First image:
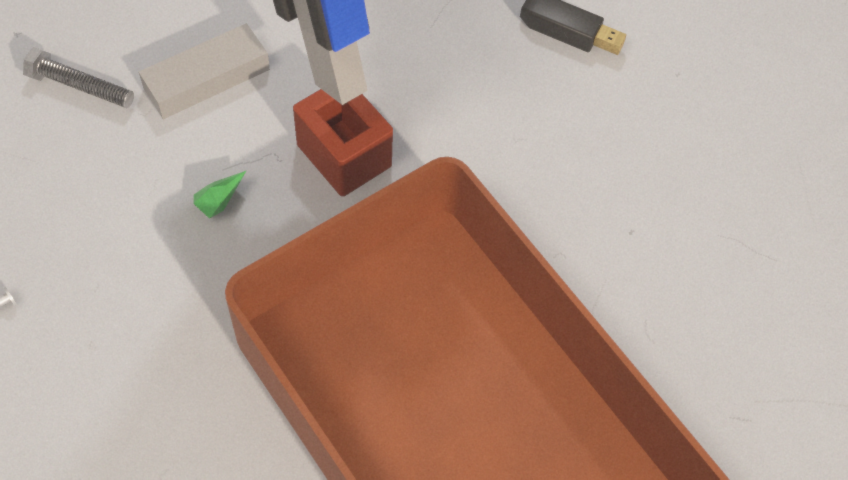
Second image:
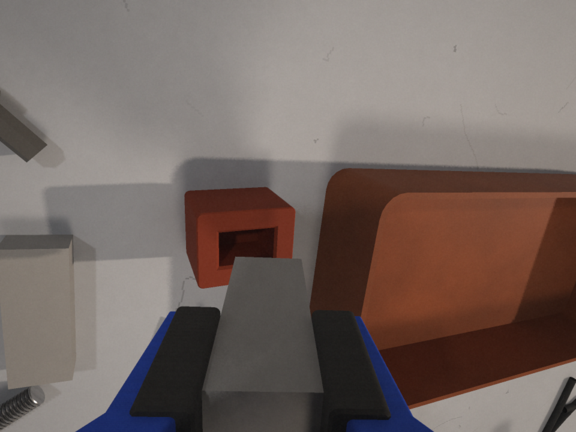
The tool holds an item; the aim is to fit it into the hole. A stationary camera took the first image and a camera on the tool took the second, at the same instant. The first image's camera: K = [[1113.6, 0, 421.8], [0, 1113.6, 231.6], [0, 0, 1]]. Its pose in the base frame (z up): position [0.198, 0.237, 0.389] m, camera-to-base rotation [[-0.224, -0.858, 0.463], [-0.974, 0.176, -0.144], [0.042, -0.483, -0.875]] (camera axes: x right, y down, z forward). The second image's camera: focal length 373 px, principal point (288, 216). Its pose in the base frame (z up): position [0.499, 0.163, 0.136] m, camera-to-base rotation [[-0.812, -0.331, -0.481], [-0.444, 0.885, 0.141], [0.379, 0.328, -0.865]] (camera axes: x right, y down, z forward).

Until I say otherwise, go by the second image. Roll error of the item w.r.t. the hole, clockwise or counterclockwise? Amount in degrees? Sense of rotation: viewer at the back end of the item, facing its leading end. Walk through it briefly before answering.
Across its leading end, its midline runs from (235, 275) to (300, 277)
Matched to the hole, that would run from (235, 275) to (300, 277)
So it's rolled about 0°
So: 0°

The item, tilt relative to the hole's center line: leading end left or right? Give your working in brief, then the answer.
Leading end at (267, 276)
50 mm back along its center line: (262, 418)
If it were straight, that would be at (364, 413)
The difference has a component of 100.2 px left
At about 5.77 px/mm, that's 100.2 / 5.77 = 17.4 mm
Its back end leans asin(17.4 / 50) = 20° that way, so its leading end points right
So: Right

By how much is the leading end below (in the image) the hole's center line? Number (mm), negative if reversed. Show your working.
Leading end at (267, 276), hole at (247, 247)
Gap along the axis ≈ 20.0 mm
Pushed straight in, it lands at (247, 248)
Its miss has a component of 0.5 px down in the image
Scale that way ≈ 2.71 px/mm
Offset = 0.5 / 2.71 = 0.2 mm
So: 0.2

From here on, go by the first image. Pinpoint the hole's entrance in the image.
(342, 117)

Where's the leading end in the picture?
(341, 87)

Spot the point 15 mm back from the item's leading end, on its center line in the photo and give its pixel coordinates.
(333, 54)

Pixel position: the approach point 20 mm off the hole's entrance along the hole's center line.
(341, 87)

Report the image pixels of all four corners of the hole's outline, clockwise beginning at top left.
(316, 109), (341, 94), (369, 126), (344, 141)

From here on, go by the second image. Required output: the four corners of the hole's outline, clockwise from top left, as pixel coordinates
(219, 233), (275, 228), (273, 260), (219, 267)

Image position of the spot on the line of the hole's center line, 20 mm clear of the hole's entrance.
(267, 275)

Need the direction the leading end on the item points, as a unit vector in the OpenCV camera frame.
[-0.03, -0.30, 0.95]

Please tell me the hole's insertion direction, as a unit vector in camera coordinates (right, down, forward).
[-0.38, -0.33, 0.87]

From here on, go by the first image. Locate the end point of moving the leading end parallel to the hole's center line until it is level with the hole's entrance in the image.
(342, 117)
